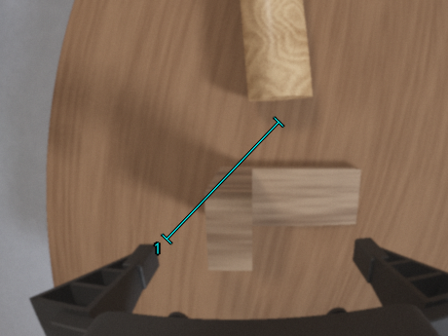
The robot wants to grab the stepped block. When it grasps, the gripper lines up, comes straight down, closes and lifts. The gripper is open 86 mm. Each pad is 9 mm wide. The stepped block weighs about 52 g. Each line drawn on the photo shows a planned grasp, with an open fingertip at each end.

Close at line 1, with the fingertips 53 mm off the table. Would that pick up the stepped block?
No.
